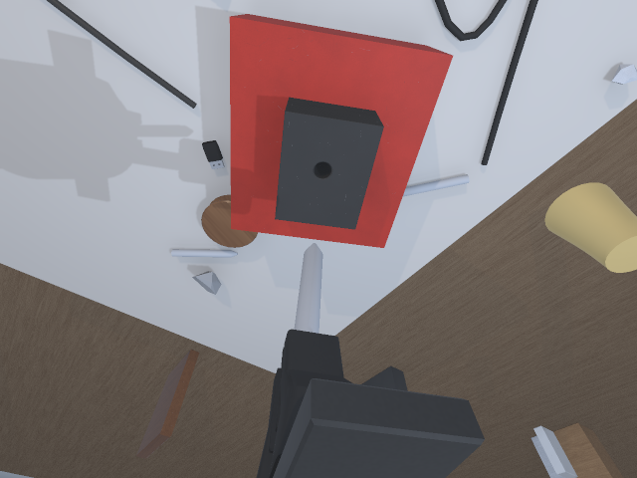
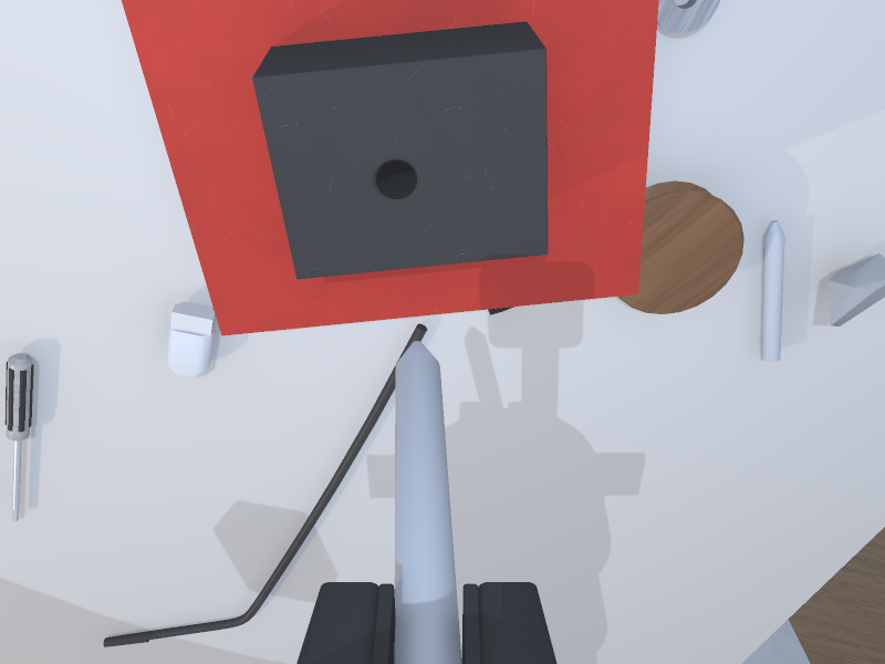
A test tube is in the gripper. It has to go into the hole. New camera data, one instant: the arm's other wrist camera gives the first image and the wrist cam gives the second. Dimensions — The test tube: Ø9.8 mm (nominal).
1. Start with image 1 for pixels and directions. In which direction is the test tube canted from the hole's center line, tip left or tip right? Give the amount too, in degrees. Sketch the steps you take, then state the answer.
Tip at (314, 244)
50 mm back along its center line: (307, 318)
If it were straight, that would be at (313, 319)
The difference has a component of 5.7 px left
At about 2.45 px/mm, that's 5.7 / 2.45 = 2.3 mm
Its tail end leans asin(2.3 / 50) = 3° that way, so its tip points right
Final answer: 3° right
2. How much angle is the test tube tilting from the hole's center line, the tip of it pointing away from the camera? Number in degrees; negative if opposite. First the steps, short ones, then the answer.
Tip at (314, 244)
50 mm back along its center line: (307, 318)
If it were straight, that would be at (313, 319)
The difference has a component of 1.3 px toward the camera
At about 1.61 px/mm, that's 1.3 / 1.61 = 0.8 mm
Its tail end leans asin(0.8 / 50) = 1° that way, so its tip points away from the camera
Final answer: 1
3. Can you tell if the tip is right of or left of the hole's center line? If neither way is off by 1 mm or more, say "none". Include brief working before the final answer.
Tip at (314, 244), hole at (322, 170)
Gap along the axis ≈ 86.3 mm
Pushed straight in, it lands at (315, 174)
Its miss has a component of 7.7 px left
Scale that way ≈ 1.33 px/mm
Offset = 7.7 / 1.33 = 5.8 mm
Final answer: Left
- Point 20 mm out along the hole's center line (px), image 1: (323, 183)
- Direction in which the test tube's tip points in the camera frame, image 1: [0.06, -0.58, 0.81]
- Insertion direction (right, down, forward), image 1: [0.01, -0.59, 0.81]
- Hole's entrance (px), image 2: (396, 181)
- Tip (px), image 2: (417, 345)
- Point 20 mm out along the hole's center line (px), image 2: (396, 206)
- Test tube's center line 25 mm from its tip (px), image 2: (419, 420)
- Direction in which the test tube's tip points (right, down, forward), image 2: [-0.05, -0.59, 0.81]
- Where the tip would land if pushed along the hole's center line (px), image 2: (410, 194)
